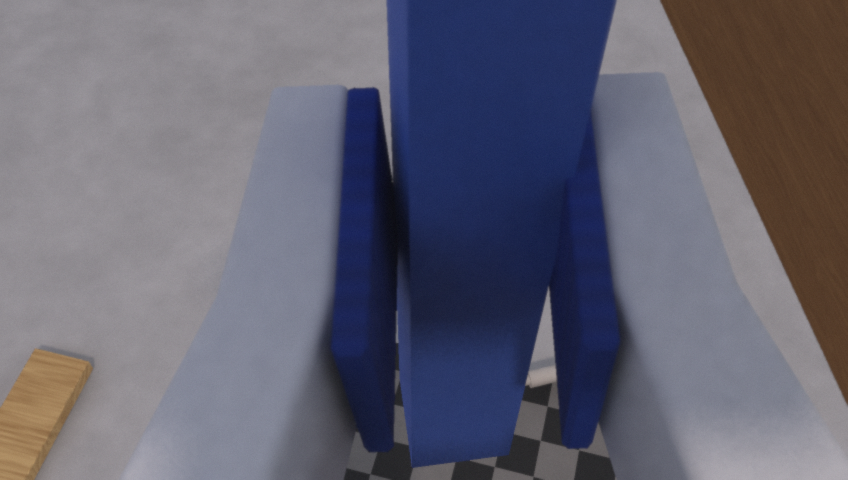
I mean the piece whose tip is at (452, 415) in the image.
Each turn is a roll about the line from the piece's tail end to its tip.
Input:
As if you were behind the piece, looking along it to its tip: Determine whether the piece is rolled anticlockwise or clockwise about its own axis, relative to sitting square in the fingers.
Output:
anticlockwise

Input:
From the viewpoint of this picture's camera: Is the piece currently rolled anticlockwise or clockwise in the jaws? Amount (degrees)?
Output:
anticlockwise, 8 deg
